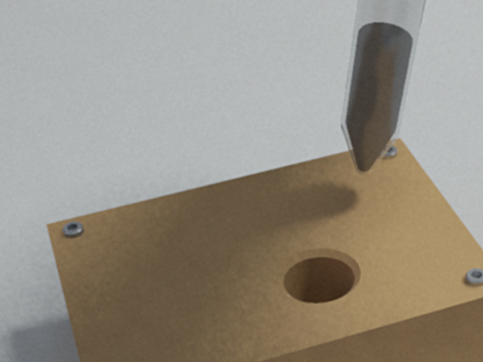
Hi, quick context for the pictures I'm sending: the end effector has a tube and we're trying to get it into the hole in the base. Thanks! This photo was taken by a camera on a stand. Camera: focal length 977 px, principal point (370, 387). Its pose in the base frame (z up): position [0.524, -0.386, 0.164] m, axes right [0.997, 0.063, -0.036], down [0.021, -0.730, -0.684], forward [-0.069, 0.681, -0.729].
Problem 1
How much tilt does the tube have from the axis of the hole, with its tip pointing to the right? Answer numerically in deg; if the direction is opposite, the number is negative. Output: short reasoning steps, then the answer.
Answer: Tip at (363, 170)
30 mm back along its center line: (382, 54)
If it were straight, that would be at (357, 48)
The difference has a component of 24.8 px to the right
At about 4.84 px/mm, that's 24.8 / 4.84 = 5.1 mm
Its rear end leans asin(5.1 / 30) = 10° that way, so its tip points to the left
Final answer: -10
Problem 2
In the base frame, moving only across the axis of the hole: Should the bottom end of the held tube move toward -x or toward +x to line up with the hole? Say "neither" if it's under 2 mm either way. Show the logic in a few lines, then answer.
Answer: Move to the right ≈ -11.5 mm, along [0.99, 0.13, 0.00]
Move further from the camera ≈ -29.3 mm, along [-0.13, 0.99, 0.00]
x: -11.5 × 0.99 + -29.3 × -0.13 = -7.6 mm
Final answer: -x
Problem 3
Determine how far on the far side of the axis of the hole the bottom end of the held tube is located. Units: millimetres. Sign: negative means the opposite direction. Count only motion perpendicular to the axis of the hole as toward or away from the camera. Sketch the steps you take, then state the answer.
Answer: Tip at (363, 170), hole at (318, 275)
Gap along the axis ≈ 5.5 mm
Pushed straight in, it lands at (364, 190)
Its miss has a component of 81.1 px further from the camera
Scale that way ≈ 2.77 px/mm
Offset = 81.1 / 2.77 = 29.3 mm
Final answer: 29.3
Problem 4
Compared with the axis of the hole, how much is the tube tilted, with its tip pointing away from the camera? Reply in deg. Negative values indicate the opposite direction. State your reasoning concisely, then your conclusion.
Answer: If it were straight, the tube would be seen about 56° from end-on
It's seen about 52° from end-on
Its rear end leans 56 - 52 = 4° nearer to the camera, so its tip points further from the camera
Final answer: 4
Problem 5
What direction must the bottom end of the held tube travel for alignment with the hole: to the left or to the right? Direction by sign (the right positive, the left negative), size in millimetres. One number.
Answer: -11.5
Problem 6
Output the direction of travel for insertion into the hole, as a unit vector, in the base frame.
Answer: [0.00, 0.00, -1.00]
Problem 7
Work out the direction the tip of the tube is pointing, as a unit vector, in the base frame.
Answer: [-0.18, 0.05, -0.98]
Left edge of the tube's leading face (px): (355, 170)
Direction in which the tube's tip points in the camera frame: [-0.14, 0.63, 0.76]
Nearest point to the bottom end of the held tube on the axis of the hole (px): (316, 254)
